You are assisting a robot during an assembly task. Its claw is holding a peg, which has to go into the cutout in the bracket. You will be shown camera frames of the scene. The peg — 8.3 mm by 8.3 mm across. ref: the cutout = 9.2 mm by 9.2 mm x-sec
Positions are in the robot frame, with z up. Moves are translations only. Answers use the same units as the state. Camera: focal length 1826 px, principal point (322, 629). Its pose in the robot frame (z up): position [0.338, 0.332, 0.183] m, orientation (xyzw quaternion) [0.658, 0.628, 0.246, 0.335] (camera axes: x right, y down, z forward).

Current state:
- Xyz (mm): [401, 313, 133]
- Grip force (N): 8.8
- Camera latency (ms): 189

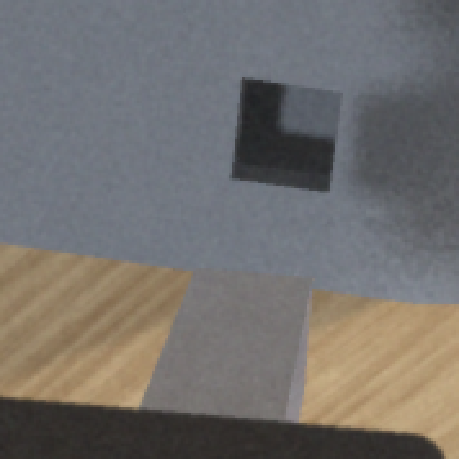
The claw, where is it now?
[401, 313, 133]
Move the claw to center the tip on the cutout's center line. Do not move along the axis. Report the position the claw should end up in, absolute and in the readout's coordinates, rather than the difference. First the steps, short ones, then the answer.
Now at [401, 313, 133]
Move by [-4, 0, -2]
x: 401 - 4 = 397
y: 313 + 0 = 313
z: 133 - 2 = 131
Final answer: [397, 313, 131]
